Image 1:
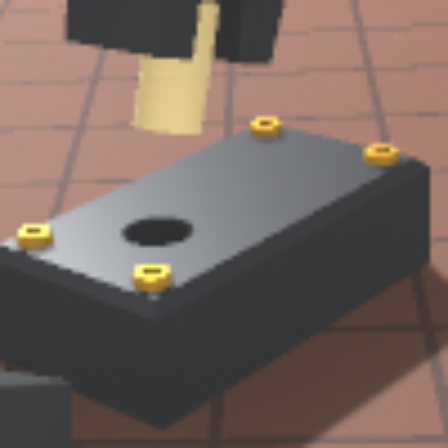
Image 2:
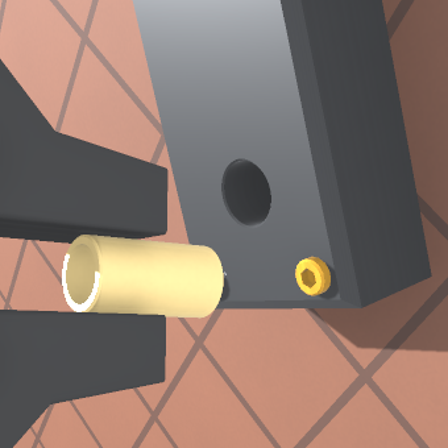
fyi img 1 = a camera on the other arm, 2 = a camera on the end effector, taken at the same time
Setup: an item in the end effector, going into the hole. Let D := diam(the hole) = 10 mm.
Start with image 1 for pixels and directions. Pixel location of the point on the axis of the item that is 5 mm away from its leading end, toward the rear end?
[172, 92]

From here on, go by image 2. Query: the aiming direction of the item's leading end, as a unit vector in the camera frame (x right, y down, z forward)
[0.81, 0.03, 0.58]

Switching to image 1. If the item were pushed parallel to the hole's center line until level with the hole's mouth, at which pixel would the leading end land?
[175, 270]

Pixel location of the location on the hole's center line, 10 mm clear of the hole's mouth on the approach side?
[153, 168]

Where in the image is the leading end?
[166, 129]

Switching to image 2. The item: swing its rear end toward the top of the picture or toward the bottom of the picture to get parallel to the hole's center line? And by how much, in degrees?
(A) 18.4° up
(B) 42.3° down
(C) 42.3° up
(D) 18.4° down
D

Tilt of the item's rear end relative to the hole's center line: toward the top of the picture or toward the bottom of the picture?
up

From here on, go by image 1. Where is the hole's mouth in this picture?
[157, 231]

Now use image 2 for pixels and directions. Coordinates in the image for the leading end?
[200, 281]

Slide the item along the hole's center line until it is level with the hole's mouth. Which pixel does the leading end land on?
[309, 242]

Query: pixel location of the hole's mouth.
[245, 194]

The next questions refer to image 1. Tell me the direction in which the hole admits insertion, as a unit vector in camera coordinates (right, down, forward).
[0.08, 0.92, 0.37]

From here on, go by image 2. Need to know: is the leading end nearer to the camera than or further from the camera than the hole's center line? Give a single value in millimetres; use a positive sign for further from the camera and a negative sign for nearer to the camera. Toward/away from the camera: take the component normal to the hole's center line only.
-10

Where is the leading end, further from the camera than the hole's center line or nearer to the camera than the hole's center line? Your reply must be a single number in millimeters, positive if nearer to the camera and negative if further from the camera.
10

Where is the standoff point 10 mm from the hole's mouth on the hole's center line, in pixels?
[195, 208]

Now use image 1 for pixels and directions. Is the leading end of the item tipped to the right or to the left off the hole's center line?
left

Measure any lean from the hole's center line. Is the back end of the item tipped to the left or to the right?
right
